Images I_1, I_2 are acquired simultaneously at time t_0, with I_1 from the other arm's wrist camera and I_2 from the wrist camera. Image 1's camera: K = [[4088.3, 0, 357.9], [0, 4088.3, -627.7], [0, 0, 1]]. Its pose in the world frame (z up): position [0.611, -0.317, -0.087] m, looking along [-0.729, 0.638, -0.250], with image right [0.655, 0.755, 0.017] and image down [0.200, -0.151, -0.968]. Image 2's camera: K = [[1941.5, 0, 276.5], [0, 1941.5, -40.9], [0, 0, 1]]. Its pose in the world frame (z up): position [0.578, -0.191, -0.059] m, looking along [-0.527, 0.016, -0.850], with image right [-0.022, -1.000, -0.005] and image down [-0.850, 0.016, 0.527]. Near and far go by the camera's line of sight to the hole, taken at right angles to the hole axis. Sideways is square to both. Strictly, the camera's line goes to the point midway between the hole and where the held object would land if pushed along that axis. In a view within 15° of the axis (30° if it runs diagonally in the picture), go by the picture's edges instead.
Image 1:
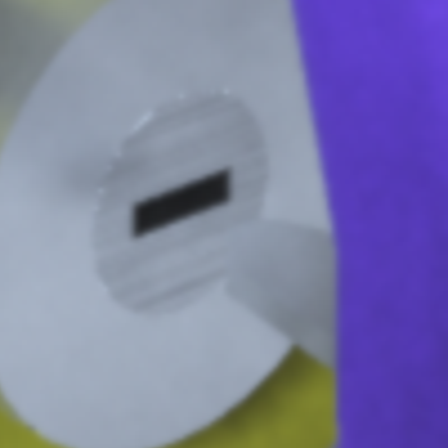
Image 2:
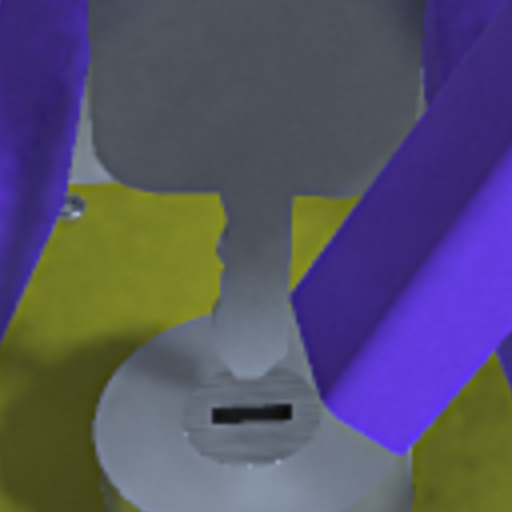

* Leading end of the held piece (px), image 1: (244, 236)
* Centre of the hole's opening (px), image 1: (181, 202)
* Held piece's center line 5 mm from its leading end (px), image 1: (299, 275)
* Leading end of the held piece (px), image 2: (248, 371)
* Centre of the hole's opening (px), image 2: (251, 414)
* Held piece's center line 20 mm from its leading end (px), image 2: (252, 192)
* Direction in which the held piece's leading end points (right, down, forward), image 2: [-0.03, 0.88, 0.48]
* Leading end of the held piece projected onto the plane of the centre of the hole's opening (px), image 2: (252, 413)
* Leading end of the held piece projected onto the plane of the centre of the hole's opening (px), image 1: (180, 204)
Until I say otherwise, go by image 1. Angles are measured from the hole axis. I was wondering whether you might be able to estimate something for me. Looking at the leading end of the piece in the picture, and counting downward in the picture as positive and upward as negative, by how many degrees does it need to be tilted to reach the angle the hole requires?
+6°
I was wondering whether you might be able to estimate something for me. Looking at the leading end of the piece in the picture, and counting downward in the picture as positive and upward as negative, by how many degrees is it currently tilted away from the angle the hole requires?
-6°
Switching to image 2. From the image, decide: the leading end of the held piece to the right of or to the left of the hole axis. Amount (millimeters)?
0.1 mm right
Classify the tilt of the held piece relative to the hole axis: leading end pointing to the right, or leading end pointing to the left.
Left
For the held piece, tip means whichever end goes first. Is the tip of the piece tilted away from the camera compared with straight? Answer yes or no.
no
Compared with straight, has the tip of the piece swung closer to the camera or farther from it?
closer
